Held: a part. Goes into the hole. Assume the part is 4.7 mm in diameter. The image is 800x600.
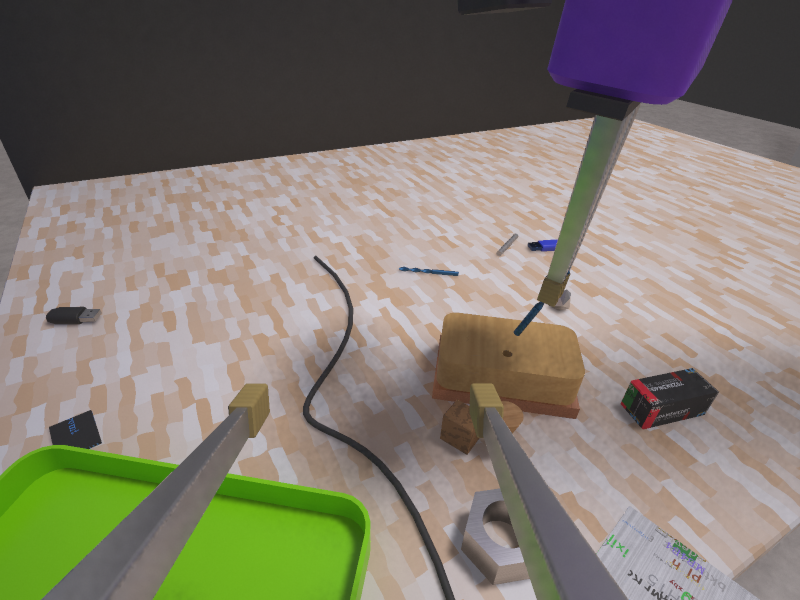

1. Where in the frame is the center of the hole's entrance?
(507, 353)
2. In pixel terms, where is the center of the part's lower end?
(516, 333)
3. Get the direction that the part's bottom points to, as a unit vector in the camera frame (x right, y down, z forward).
[-0.32, 0.65, 0.69]
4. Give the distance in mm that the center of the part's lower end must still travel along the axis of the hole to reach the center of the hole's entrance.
18.8 mm
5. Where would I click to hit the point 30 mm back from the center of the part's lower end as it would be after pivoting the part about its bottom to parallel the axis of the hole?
(525, 296)
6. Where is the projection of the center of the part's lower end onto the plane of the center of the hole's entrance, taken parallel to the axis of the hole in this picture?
(511, 354)
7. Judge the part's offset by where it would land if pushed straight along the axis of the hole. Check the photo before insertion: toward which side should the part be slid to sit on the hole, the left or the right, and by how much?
The left, 2.7 mm
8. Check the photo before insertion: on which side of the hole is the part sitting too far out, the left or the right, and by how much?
The right, 2.7 mm
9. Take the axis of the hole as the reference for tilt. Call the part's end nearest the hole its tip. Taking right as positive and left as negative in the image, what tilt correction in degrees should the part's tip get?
19°
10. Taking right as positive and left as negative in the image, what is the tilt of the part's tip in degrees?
-19°
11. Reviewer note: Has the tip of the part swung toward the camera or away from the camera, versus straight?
The tip has swung 4° away from the camera.
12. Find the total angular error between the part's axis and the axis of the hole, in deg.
20 deg
